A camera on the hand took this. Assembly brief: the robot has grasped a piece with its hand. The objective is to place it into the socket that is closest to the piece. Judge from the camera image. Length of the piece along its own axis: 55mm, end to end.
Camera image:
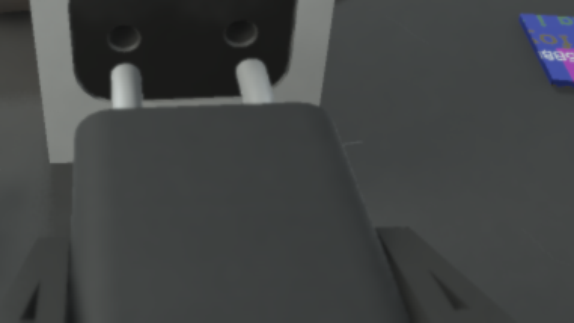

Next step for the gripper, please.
It's lined up and straight, so slide it straight in.

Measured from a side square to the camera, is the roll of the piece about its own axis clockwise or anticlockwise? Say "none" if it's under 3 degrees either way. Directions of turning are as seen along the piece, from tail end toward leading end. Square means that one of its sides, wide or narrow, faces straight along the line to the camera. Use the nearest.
clockwise
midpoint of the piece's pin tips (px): (187, 70)
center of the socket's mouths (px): (182, 36)
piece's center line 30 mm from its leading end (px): (216, 245)
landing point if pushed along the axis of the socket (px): (182, 36)
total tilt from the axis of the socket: 0 degrees
